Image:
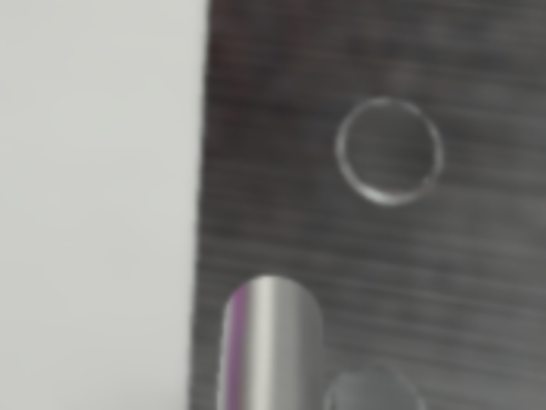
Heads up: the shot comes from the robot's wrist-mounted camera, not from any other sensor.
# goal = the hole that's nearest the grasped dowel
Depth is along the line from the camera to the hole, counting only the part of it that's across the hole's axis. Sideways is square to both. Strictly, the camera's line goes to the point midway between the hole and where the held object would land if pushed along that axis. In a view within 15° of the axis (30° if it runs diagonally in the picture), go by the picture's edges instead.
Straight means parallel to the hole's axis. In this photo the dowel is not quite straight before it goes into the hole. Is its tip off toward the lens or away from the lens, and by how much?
Toward the lens, 4.0°
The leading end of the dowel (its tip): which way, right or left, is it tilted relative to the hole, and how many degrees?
Left, 14.0°
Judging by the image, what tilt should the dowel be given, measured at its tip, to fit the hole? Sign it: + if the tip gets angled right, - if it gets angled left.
14.0°
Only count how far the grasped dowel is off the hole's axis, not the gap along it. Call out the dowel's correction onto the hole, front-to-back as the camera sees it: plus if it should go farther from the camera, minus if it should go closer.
-1 mm
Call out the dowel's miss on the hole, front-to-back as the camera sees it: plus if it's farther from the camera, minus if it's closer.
+1 mm
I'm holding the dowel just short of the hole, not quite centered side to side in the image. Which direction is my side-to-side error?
Leftward.
